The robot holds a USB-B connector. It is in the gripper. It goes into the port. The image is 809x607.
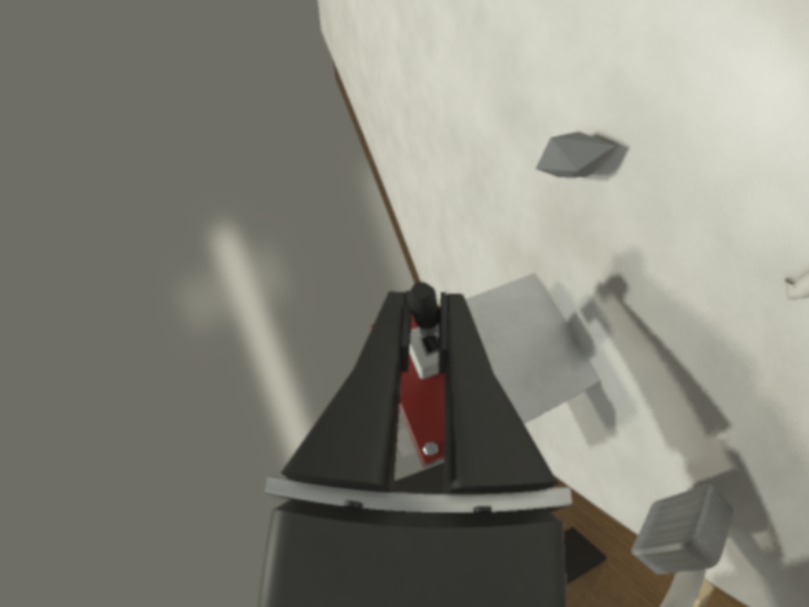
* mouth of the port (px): [431, 343]
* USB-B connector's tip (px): [429, 327]
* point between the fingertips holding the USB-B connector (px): [425, 305]
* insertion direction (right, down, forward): [0.06, 0.48, 0.88]
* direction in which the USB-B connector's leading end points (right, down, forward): [0.13, 0.38, 0.91]
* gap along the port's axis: 6.1 mm
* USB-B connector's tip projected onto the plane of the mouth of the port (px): [429, 333]
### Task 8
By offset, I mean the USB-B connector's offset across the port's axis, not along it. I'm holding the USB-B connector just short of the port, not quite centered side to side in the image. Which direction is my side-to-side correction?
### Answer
Rightward.
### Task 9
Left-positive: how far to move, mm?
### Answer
-1.1 mm
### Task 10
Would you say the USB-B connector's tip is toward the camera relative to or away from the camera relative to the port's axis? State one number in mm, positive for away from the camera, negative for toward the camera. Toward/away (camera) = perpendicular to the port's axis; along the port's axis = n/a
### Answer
+5.2
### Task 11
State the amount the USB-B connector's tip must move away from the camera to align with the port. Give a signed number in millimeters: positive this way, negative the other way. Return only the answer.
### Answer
-5.2
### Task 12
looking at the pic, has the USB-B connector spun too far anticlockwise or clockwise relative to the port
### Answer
clockwise
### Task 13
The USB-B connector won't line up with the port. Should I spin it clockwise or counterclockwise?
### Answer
Spin it 24.3° counterclockwise.
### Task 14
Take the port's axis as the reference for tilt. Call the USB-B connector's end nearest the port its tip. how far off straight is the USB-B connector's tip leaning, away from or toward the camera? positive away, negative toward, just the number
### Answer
+6.2°
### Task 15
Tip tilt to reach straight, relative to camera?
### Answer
6.2° toward the camera.
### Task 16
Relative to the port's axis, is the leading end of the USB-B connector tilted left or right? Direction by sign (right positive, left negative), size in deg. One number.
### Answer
+4.3
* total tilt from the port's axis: 7.6°
